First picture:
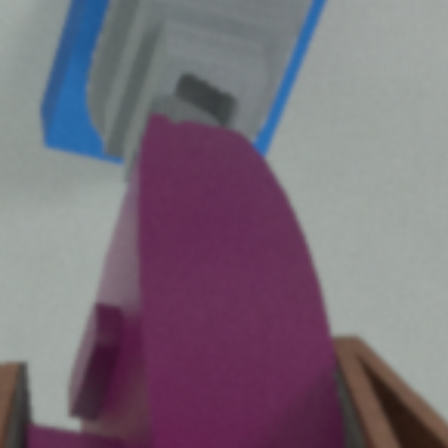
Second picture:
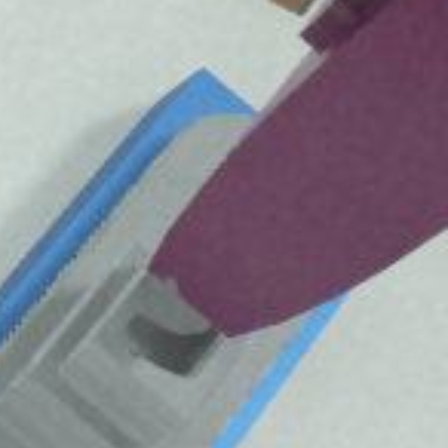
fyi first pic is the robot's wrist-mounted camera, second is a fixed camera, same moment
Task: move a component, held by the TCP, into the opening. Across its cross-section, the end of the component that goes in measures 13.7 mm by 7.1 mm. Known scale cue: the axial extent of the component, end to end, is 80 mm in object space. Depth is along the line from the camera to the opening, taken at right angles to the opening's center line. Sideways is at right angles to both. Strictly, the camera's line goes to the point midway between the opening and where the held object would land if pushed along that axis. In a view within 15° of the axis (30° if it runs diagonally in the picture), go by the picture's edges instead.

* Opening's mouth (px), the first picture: (193, 131)
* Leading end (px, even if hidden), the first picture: (177, 134)
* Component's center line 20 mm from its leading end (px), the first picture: (186, 234)
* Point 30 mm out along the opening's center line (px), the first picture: (205, 291)
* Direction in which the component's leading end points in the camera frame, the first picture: [-0.07, -0.51, 0.85]
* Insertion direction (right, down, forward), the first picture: [-0.05, -0.53, 0.85]
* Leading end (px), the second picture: (178, 297)
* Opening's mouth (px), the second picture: (183, 321)
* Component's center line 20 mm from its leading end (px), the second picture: (289, 202)
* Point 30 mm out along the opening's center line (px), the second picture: (350, 178)
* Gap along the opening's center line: 2.0 mm
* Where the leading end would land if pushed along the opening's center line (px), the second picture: (168, 306)
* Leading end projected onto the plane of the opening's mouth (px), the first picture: (176, 125)
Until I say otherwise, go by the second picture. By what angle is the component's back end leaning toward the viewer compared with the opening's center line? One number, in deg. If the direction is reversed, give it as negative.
-1
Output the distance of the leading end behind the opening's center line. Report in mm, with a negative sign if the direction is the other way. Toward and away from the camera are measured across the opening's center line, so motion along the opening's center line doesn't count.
-0.1
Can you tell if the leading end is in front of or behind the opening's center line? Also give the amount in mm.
0.1 mm in front
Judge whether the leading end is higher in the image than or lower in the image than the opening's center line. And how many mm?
2.2 mm higher
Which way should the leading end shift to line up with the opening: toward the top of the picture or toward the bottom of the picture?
Down
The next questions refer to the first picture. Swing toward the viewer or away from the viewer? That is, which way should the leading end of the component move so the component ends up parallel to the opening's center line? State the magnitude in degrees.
1° toward
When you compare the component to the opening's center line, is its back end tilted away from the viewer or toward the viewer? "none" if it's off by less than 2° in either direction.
none
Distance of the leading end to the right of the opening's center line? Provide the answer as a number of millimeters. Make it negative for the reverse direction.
-2.0
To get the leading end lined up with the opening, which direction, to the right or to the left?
Right
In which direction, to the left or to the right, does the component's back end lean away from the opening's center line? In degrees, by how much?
1° right
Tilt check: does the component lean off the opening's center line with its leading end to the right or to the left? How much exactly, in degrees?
1° left
